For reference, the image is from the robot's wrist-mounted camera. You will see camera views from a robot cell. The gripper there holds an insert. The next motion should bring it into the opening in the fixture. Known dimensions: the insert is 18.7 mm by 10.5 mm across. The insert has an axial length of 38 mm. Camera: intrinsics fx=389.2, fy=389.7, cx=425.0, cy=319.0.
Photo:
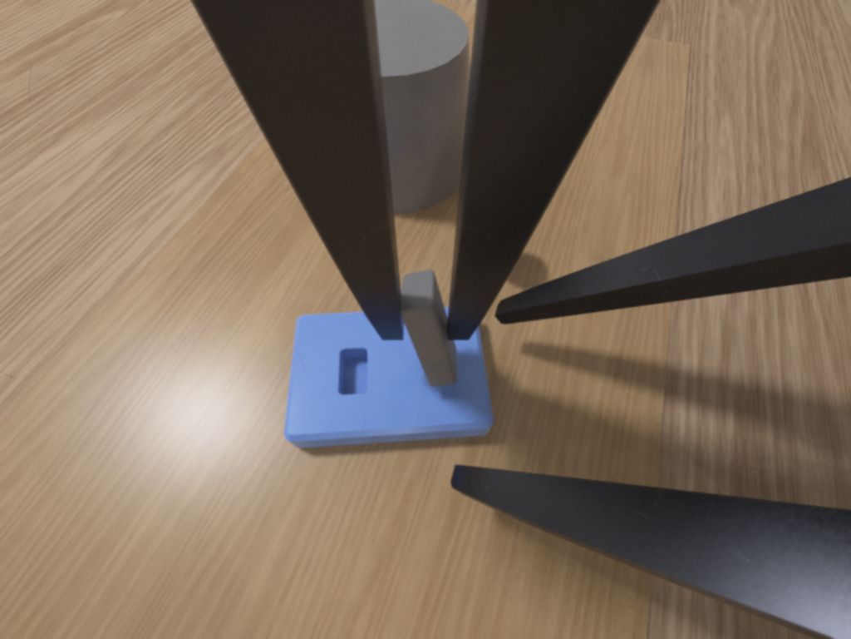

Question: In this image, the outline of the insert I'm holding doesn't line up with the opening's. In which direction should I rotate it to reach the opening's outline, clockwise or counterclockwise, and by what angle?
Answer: Counterclockwise, 4°.
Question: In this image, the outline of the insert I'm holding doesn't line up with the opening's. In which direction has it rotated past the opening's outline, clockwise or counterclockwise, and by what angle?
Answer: Clockwise, 4°.
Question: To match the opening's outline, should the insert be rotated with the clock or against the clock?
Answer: against
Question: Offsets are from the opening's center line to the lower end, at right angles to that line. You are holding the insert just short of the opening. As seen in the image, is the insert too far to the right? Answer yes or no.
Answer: Yes
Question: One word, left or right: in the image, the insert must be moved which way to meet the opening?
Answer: left
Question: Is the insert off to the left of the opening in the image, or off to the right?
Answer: It's off to the right.
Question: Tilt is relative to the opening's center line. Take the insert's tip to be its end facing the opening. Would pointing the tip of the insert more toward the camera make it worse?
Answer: Yes
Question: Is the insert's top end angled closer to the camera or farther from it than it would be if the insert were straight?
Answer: It's angled farther from the camera.
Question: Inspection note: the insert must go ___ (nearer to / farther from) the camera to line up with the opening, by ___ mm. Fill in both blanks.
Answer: Farther from, 6.1 mm
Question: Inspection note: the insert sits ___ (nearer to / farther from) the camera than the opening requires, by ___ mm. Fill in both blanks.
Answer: Nearer to, 6.1 mm
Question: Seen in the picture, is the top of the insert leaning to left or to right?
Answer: left
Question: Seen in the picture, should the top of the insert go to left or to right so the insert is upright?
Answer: right
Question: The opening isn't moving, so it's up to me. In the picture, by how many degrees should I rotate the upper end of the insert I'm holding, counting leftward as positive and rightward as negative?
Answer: -12°
